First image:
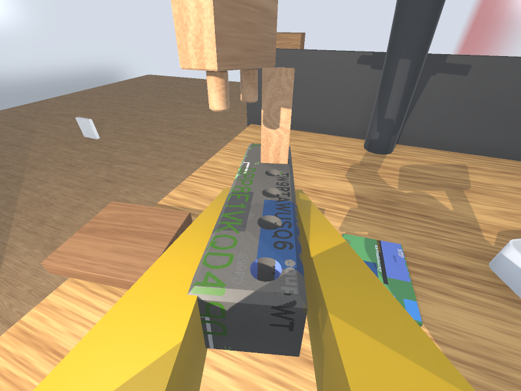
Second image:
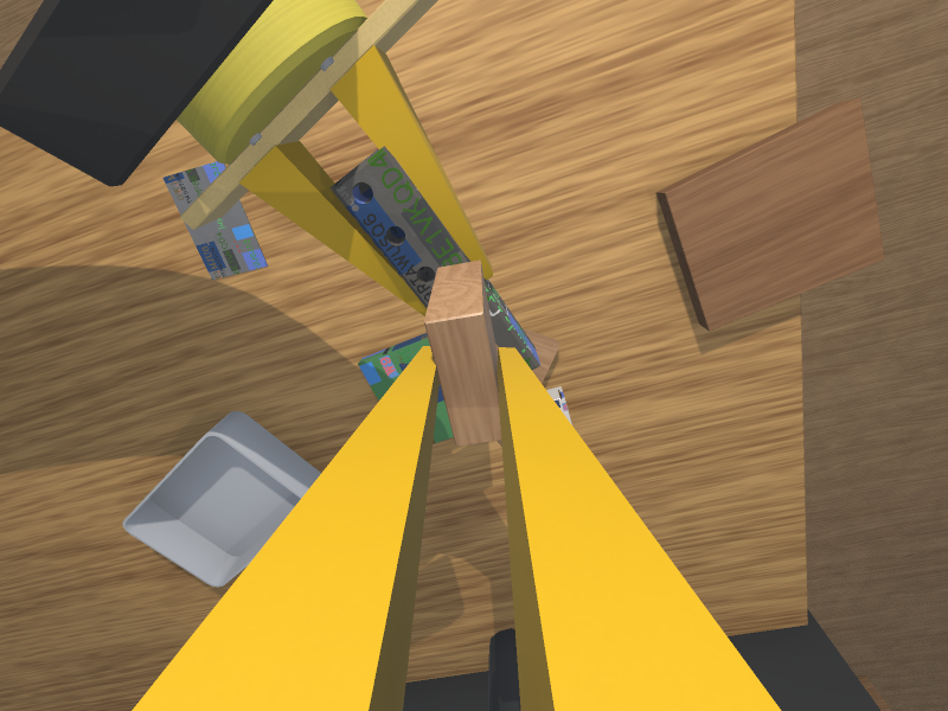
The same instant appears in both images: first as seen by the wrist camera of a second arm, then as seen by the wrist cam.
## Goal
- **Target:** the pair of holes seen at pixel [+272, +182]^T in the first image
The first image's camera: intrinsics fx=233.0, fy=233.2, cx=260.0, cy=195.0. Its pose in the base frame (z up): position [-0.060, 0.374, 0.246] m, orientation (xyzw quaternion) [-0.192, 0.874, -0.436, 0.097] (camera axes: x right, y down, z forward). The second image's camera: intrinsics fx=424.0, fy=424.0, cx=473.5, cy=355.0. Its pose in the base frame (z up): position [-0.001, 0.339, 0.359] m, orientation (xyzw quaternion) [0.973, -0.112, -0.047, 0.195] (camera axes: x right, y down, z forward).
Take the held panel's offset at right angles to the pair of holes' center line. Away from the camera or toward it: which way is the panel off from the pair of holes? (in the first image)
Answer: away

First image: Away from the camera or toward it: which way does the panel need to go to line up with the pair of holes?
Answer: toward

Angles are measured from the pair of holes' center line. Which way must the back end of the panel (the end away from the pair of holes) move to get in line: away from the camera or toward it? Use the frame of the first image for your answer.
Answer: Away from the camera

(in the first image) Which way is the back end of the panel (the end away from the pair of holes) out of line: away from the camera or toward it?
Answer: Toward it

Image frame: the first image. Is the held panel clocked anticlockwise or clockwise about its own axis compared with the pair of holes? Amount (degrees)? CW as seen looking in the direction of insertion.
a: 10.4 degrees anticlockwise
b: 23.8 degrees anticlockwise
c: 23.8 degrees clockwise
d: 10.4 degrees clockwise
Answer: c

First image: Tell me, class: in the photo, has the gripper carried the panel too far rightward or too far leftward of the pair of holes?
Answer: It has carried it too far leftward.

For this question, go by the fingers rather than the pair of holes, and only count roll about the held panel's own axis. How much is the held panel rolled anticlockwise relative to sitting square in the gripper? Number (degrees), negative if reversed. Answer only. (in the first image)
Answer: +11.6

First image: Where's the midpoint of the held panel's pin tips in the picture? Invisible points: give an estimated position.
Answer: (235, 105)

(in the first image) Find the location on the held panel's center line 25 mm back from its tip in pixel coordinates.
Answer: (232, 13)

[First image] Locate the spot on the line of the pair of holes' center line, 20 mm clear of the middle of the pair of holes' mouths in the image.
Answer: (274, 131)

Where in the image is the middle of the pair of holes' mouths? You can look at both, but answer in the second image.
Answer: (439, 293)

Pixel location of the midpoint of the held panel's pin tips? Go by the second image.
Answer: (470, 303)

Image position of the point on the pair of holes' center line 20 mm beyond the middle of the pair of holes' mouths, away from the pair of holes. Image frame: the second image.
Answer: (437, 314)

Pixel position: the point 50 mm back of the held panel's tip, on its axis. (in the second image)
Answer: (468, 383)

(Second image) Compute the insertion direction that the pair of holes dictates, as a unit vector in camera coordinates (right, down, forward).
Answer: [-0.03, -0.50, 0.87]

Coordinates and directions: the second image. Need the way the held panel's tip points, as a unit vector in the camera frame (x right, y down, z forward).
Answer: [0.00, -0.47, 0.88]

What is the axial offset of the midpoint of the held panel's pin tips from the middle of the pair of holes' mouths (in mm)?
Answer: 28.3 mm

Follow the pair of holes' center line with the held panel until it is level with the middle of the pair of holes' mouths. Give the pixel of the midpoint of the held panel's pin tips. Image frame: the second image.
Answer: (468, 275)

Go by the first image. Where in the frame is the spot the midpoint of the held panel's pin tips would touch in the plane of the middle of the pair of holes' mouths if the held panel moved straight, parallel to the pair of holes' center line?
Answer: (238, 180)

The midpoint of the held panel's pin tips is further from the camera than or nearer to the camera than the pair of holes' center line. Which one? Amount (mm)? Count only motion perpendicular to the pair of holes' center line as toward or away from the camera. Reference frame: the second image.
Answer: nearer, 8.2 mm
